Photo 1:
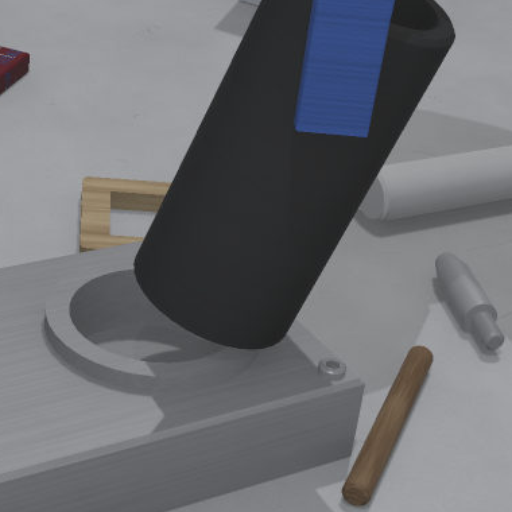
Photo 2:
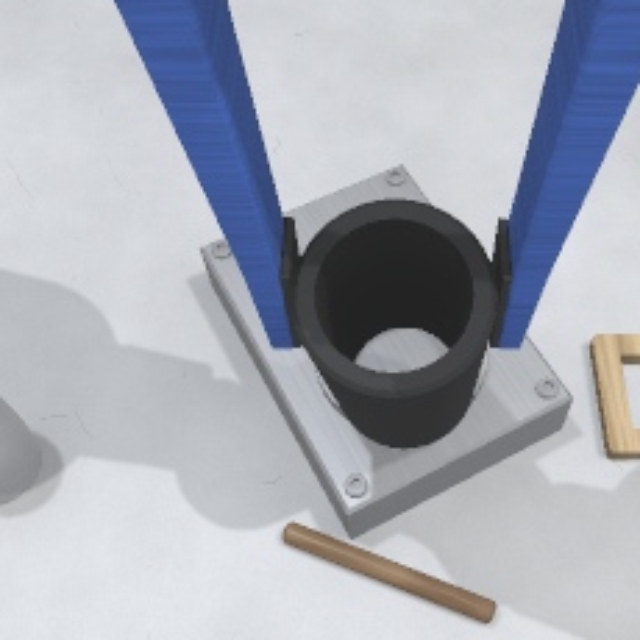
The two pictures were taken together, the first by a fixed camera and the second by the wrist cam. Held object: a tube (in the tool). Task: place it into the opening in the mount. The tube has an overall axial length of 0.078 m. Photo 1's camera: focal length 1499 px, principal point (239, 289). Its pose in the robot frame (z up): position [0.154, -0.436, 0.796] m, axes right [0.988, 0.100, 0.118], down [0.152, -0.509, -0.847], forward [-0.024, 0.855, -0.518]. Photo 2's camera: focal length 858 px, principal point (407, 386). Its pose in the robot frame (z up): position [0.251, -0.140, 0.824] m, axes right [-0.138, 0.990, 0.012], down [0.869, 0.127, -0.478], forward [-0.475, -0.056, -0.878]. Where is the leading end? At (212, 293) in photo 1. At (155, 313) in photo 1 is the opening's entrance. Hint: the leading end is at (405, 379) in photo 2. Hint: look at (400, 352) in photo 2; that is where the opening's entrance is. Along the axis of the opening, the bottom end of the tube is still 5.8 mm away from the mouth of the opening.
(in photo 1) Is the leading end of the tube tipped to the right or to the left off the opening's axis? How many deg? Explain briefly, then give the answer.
Leading end at (212, 293)
30 mm back along its center line: (269, 184)
If it were straight, that would be at (227, 172)
The difference has a component of 43.4 px to the right
At about 4.74 px/mm, that's 43.4 / 4.74 = 9.2 mm
Its back end leans asin(9.2 / 30) = 18° that way, so its leading end points to the left
Final answer: Left, 18 deg

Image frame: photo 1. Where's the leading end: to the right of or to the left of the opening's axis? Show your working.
Leading end at (212, 293), opening at (155, 313)
Gap along the axis ≈ 5.8 mm
Pushed straight in, it lands at (209, 315)
Its miss has a component of 53.6 px to the right
Scale that way ≈ 4.5 px/mm
Offset = 53.6 / 4.5 = 11.9 mm
Final answer: Right

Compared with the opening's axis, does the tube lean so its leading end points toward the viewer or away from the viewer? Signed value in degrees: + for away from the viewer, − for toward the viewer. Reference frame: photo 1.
1

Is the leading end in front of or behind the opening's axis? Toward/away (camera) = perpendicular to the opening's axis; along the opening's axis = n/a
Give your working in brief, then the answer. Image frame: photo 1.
Photo 1: leading end at (212, 293), opening at (155, 313)
Photo 2: leading end at (405, 379), opening at (400, 352)
Let g be the gap along the axis, d the offset away from photo 1's camera, and s the offset to the right in photo 1
s ≈ 11.9 mm
In photo 1 it looks 5.8 mm out along the axis: 0.84 g + 0.54 d - 0.01 s = 5.8
In photo 2 it looks 1.2 mm across the axis (right is positive): 1.0 d - 0.06 s = 1.2
Solving: g = 5.8 mm, d = 1.9 mm
Final answer: Behind
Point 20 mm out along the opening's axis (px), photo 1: (163, 235)
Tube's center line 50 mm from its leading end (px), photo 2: (398, 332)
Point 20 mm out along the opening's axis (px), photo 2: (401, 312)
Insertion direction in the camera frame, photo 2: [-0.01, 0.48, 0.88]
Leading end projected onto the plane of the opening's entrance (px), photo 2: (404, 389)

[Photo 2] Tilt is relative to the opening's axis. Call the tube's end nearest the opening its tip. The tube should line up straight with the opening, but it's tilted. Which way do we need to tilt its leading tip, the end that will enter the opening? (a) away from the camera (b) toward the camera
b
